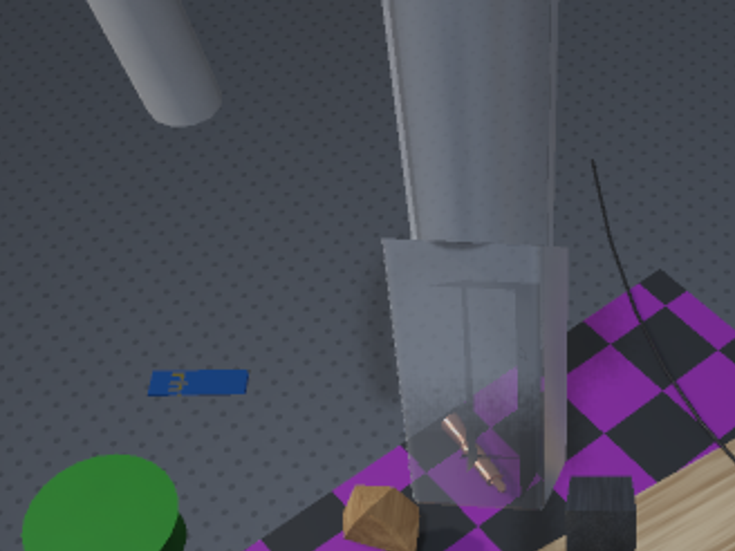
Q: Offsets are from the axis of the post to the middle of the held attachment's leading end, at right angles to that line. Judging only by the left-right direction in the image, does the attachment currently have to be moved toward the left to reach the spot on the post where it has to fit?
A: No

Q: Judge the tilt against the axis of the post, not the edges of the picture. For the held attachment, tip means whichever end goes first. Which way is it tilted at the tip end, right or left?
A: left
